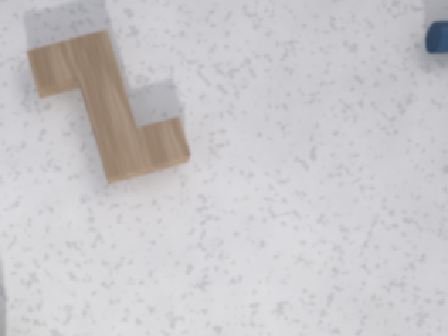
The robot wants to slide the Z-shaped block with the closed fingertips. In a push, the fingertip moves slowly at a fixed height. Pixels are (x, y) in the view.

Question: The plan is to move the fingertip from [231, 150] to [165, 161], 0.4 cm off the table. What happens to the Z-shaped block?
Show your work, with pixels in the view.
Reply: In the view, it goes mostly left.
The center of mass is at [107, 107].
The push's line passes below the center of mass.
Pushing left, below the center of mass, turns it clockwise.
Answer: It slides, and turns clockwise by about 15° (seen from above).
